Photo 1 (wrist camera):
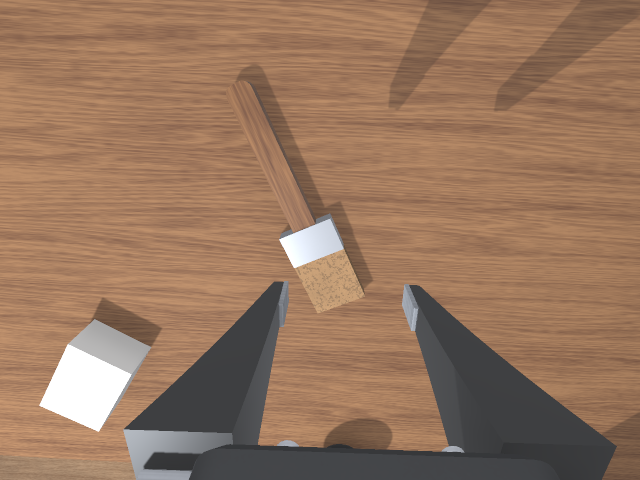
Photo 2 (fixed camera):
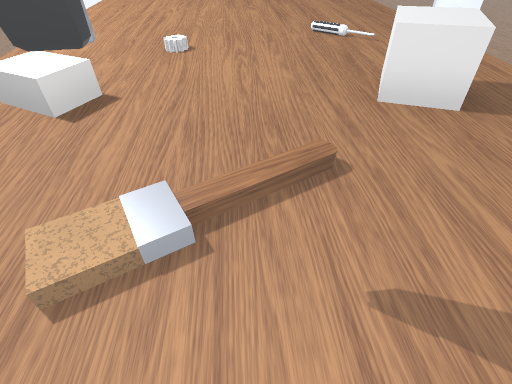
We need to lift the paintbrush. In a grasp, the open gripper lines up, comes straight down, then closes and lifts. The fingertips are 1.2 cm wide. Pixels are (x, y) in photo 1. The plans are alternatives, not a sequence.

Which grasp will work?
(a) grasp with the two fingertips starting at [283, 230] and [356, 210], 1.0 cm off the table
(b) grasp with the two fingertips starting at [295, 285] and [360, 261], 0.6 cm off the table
(b)

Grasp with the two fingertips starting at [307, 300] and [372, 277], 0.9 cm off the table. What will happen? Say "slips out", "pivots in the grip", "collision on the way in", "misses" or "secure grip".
secure grip

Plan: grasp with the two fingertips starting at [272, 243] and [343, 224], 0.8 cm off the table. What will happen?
It's held firmly, and lifts cleanly.
